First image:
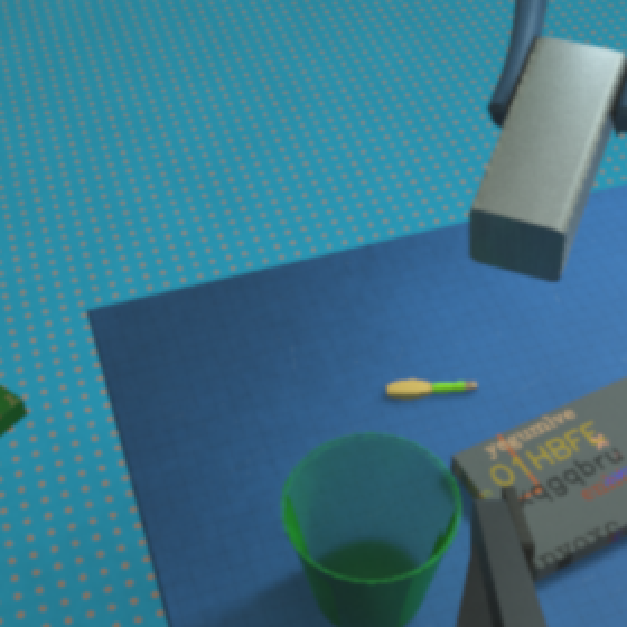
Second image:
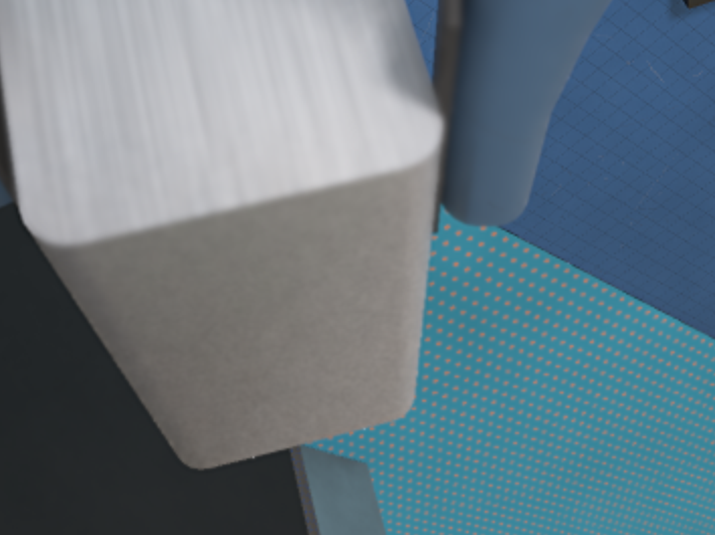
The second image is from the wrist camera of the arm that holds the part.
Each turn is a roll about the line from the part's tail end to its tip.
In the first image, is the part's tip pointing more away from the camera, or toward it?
Toward
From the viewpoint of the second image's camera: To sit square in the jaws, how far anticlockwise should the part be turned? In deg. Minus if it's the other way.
-17
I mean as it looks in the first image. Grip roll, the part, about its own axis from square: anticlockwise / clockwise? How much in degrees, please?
Clockwise, 17 deg
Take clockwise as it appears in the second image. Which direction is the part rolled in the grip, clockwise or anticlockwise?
Anticlockwise
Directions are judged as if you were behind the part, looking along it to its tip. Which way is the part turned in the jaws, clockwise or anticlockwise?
Anticlockwise
